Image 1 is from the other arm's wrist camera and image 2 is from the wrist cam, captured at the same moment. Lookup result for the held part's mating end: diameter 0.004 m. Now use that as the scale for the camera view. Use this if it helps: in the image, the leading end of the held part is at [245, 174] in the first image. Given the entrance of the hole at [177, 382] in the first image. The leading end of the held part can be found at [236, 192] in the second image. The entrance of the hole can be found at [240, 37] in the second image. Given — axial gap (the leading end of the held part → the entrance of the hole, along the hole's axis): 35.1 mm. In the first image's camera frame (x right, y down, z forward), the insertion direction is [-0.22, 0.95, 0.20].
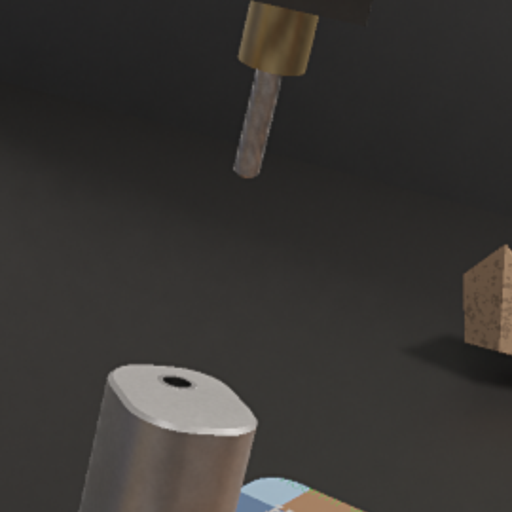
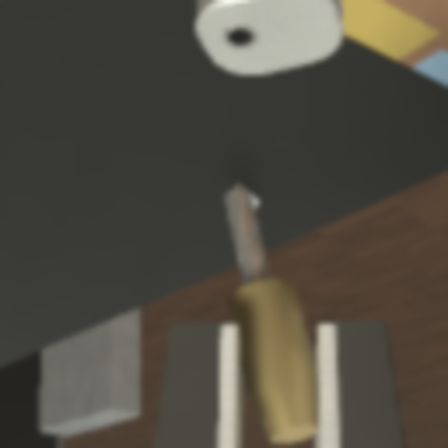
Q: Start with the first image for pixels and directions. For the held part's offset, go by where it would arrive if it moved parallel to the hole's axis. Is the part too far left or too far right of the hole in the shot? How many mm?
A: Right, 3.2 mm

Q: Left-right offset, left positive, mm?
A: -3.2 mm

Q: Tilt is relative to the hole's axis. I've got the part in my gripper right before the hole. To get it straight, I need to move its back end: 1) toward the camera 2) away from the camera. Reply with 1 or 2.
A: 2
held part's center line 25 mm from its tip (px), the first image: [282, 18]
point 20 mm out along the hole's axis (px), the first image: [203, 263]
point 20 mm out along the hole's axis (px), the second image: [239, 126]
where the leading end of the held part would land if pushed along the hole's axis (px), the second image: [239, 24]
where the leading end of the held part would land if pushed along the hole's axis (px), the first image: [196, 386]

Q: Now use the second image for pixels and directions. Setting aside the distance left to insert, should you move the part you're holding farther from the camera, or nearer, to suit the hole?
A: Farther

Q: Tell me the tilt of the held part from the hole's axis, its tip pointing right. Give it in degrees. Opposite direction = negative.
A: -12.1
